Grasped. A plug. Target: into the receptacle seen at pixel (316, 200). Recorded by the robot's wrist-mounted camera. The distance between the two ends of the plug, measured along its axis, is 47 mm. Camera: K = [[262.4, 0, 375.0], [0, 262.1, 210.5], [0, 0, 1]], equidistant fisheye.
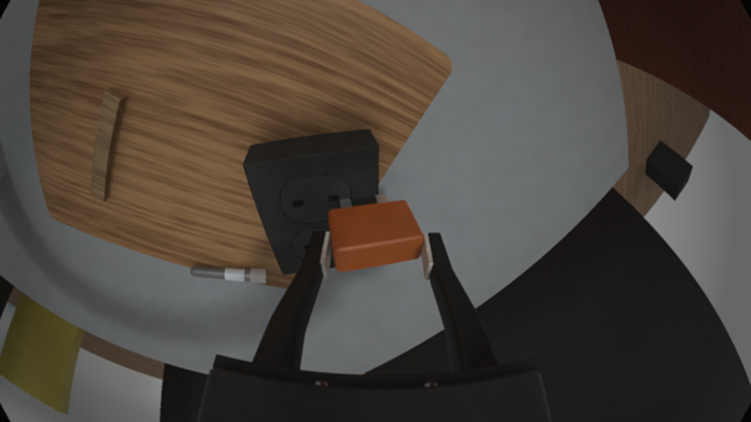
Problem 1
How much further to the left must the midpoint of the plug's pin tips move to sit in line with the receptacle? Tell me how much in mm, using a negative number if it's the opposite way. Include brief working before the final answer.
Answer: Tip at (362, 198), receptacle at (316, 200)
Gap along the axis ≈ 0.2 mm
Pushed straight in, it lands at (362, 198)
Its miss has a component of 46.0 px to the right
Scale that way ≈ 1.63 px/mm
Offset = 46.0 / 1.63 = 28.2 mm
So: 28.2

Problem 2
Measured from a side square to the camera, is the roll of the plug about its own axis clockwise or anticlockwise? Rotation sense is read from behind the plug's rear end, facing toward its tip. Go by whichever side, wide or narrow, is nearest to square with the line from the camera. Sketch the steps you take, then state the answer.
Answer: Across its tip, its midline runs from (340, 201) to (384, 196)
Square to the camera, that would run from (340, 205) to (384, 192)
So it's rolled about 13° clockwise
So: clockwise

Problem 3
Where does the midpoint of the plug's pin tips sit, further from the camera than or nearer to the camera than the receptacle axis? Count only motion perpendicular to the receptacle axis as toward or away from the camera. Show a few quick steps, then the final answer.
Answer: Tip at (362, 198), receptacle at (316, 200)
Gap along the axis ≈ 0.2 mm
Pushed straight in, it lands at (362, 198)
Its miss has a component of 7.0 px further from the camera
Scale that way ≈ 1.29 px/mm
Offset = 7.0 / 1.29 = 5.4 mm
So: further

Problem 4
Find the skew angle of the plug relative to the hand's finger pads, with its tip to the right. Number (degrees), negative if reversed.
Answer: -14

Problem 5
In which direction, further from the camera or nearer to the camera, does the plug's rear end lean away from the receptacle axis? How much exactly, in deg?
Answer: 0°
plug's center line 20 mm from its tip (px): (369, 219)
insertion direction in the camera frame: [-0.23, -0.63, 0.74]
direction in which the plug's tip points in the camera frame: [-0.23, -0.63, 0.74]
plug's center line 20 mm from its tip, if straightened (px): (369, 219)
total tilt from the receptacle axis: 0°
